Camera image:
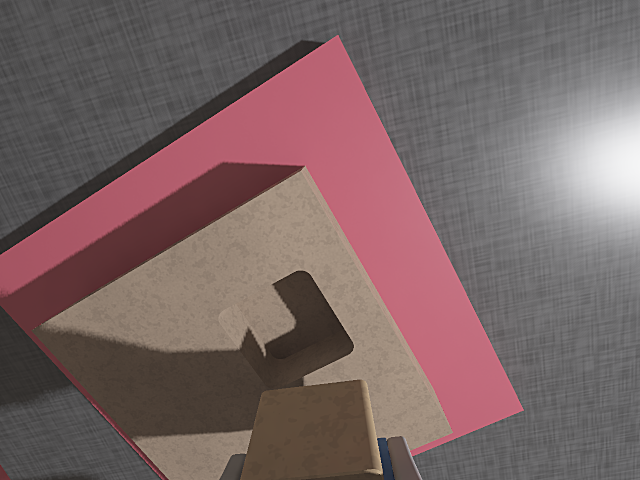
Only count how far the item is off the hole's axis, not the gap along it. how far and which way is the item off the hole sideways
13 mm right
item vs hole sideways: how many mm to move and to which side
13 mm, left
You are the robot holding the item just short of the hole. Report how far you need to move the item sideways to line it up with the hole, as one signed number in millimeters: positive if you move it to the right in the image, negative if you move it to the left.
-13 mm
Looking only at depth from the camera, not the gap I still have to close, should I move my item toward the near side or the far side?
Toward the near side.
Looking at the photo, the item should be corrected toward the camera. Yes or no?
Yes
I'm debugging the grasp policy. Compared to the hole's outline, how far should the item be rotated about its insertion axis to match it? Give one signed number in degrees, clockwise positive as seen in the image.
-21.2°
